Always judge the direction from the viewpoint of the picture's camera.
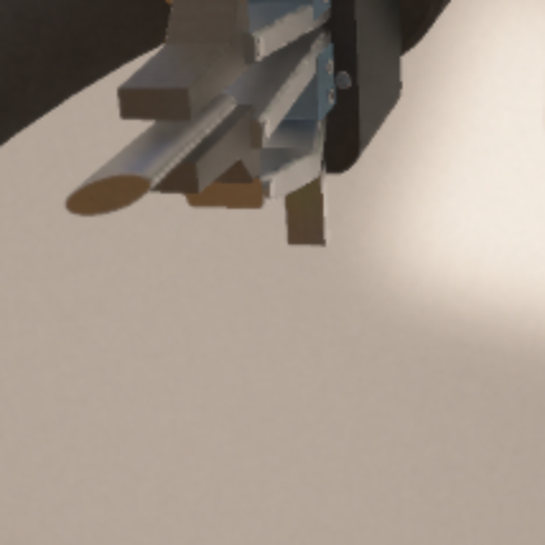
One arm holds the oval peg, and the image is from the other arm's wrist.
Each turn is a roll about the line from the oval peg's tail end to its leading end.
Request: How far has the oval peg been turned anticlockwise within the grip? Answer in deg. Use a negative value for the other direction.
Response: +18
